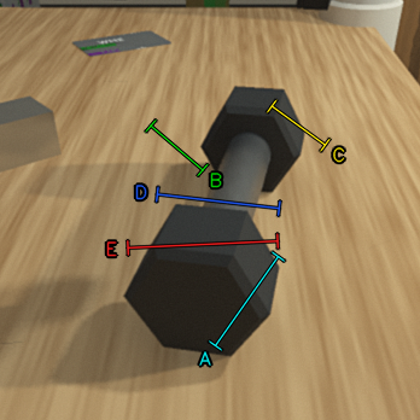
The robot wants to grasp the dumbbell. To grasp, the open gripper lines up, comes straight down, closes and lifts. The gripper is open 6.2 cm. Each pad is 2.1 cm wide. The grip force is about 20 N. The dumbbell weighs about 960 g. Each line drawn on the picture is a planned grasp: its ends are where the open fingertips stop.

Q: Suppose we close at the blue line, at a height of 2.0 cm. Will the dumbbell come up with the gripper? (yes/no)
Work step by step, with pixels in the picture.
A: Open fingertips: (157, 194) and (279, 208)
Way in: clear.
The fingers overlap it by 1.7 cm from their tips.
Width at the pads: 2.3 cm
Once gripped, the pads press on it head-on.
Weight: about 960 g
Center of mass: (233, 197), 0.3 cm horizontally from the middle of where it's gripped
The pads can hold that.
Answer: yes
